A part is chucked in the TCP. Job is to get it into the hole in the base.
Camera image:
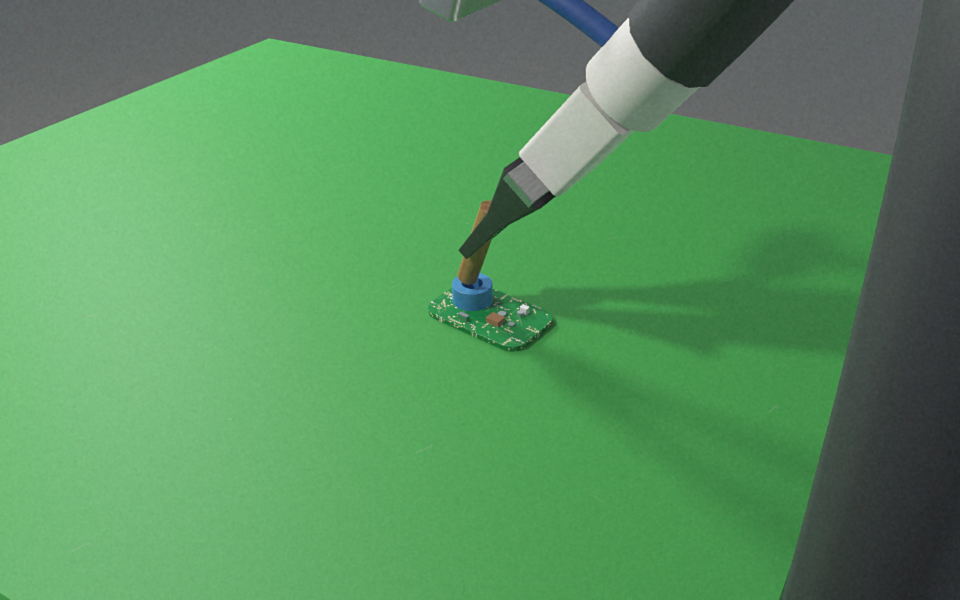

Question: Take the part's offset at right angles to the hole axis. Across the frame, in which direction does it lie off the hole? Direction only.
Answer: left
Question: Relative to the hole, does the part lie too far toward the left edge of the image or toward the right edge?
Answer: It lies too far toward the left edge.
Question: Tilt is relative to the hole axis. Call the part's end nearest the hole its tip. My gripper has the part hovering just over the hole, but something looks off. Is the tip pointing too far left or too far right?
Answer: Too far left.
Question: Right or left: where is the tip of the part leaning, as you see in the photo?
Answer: left
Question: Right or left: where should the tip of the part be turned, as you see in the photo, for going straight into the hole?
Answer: right
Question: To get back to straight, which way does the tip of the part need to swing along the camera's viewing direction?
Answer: Toward the camera
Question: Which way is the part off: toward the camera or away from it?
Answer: Toward the camera, 3.1 mm.
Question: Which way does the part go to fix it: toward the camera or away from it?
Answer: Away from the camera, 3.1 mm.
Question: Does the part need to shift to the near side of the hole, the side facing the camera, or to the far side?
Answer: far
